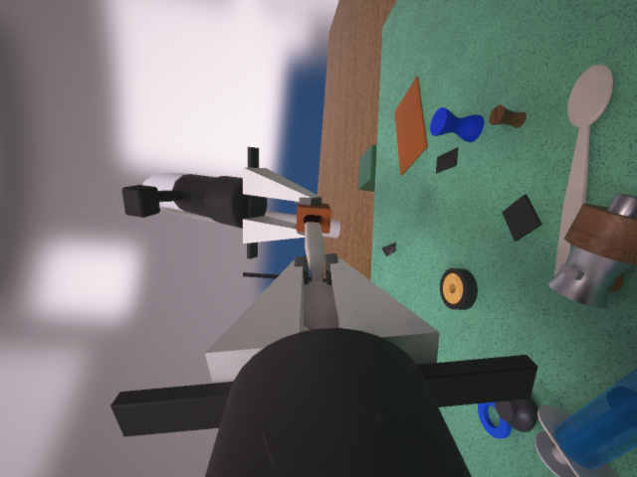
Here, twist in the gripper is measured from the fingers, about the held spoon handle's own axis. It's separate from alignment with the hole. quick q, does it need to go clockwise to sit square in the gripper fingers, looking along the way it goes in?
no

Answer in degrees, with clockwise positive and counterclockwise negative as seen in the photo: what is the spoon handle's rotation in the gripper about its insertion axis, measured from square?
+8°

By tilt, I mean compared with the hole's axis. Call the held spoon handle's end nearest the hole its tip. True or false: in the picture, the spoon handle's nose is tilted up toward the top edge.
True

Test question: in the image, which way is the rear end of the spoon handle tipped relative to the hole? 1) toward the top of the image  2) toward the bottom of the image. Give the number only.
2
